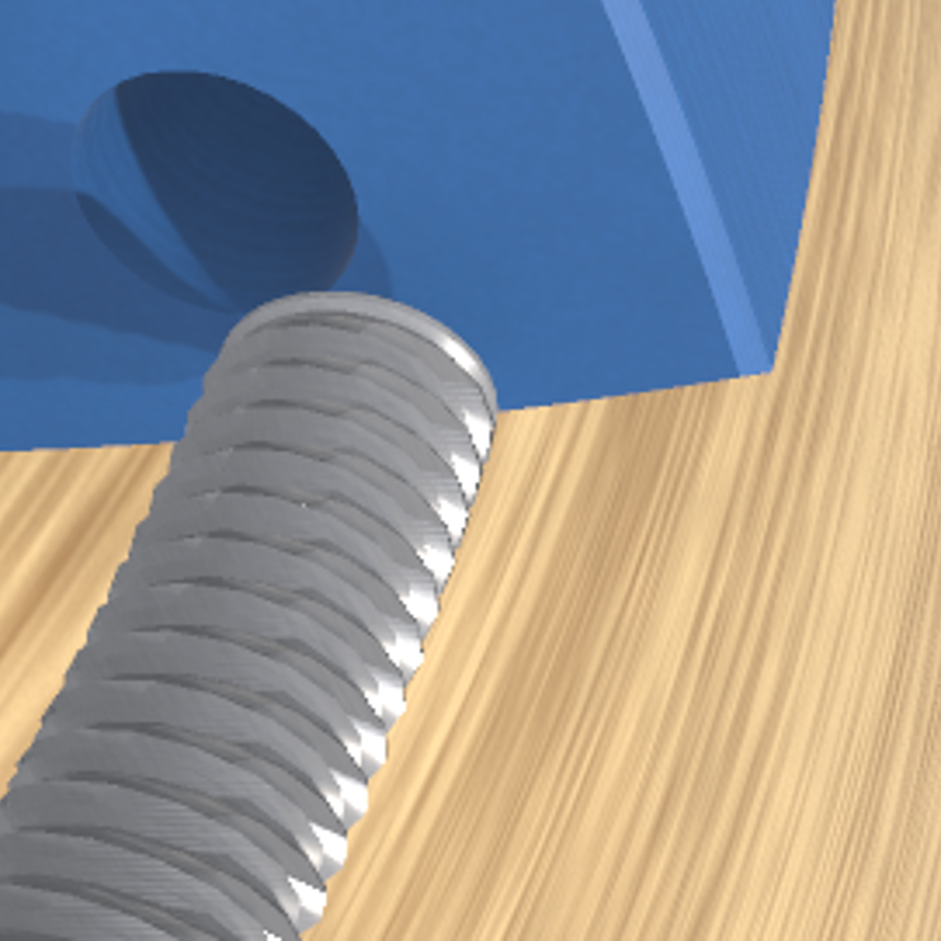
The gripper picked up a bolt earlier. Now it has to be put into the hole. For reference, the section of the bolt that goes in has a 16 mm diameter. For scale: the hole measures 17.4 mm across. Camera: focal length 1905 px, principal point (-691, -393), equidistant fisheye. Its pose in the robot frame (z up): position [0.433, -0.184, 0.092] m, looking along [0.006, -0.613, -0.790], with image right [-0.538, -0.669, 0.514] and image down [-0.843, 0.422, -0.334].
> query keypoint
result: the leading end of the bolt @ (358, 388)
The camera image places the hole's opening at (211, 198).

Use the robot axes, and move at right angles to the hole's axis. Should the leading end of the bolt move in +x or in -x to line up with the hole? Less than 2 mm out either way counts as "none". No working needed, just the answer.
+x
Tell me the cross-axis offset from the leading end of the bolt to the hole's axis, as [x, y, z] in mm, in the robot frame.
[8.7, 0.0, -8.4]
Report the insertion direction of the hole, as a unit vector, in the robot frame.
[0.00, -1.00, 0.00]
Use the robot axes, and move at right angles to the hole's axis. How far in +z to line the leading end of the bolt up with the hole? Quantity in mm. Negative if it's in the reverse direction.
-8.4
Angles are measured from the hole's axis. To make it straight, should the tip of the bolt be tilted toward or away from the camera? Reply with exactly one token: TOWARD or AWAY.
AWAY
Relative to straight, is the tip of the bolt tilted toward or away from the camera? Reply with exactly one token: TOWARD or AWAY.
TOWARD
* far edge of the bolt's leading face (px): (312, 461)
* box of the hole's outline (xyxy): [70, 71, 358, 315]
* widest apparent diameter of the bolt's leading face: 266 px
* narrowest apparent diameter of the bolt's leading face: 177 px
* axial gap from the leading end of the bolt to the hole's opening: 7.1 mm
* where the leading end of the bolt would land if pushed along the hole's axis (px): (399, 296)
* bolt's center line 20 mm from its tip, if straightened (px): (205, 690)
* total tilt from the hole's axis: 5°
